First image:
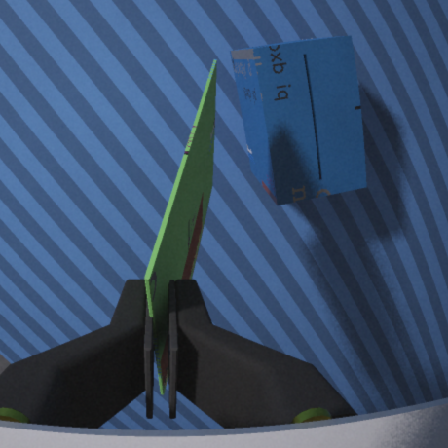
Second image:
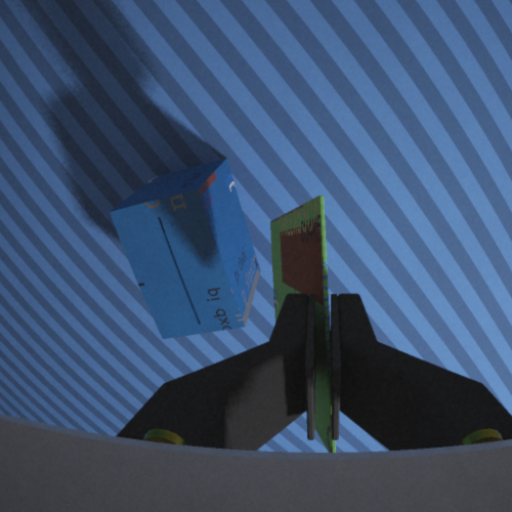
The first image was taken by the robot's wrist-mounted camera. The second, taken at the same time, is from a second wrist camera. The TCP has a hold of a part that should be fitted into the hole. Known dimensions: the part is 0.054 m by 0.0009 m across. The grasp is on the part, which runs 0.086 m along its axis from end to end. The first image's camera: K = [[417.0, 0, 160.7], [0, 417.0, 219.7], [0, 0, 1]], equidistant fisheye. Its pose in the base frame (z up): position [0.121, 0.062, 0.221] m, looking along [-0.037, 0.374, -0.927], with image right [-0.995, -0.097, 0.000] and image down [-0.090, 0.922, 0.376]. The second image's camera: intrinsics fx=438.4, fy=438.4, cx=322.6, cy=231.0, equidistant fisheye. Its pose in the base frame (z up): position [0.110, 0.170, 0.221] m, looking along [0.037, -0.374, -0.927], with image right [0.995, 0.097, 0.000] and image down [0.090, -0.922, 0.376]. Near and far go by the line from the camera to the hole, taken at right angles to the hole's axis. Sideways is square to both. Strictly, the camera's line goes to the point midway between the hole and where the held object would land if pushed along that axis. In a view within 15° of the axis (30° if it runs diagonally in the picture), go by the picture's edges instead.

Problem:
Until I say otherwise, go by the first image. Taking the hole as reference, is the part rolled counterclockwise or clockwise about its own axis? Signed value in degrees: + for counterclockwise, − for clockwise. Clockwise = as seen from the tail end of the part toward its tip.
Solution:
-13
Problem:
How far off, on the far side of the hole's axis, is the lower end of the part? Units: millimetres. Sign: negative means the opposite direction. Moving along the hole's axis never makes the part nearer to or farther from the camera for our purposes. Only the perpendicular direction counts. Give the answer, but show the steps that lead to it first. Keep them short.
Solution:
The first image: tip at [213, 128], hole at [314, 119]
The second image: tip at [274, 291], hole at [179, 273]
Let g be the gap along the axis, d the offset away from the first image's camera, and s the offset downward in the first image
s ≈ 24.2 mm
In the first image it looks -31.2 mm out along the axis: 0.38 g + 0.91 d - 0.17 s = -31.2
In the second image it looks -13.5 mm out along the axis: 0.55 g + 0.1 d - 0.83 s = -13.5
Solving: g = 18.8 mm, d = -37.6 mm
Answer: -37.6
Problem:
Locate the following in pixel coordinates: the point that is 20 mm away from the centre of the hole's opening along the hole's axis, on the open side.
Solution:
[332, 127]
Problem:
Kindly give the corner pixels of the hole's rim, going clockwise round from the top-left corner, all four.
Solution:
[303, 56], [306, 56], [322, 177], [319, 178]
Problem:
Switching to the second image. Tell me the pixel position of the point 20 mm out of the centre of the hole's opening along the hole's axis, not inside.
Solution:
[165, 296]
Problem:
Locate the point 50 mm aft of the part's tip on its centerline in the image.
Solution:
[296, 309]
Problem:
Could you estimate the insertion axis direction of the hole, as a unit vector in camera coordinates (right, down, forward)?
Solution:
[0.00, -0.38, 0.93]
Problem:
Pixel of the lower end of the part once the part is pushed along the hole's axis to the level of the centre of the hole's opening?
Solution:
[279, 269]
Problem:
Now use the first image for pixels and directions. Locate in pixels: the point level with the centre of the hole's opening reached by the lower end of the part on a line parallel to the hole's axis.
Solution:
[208, 121]
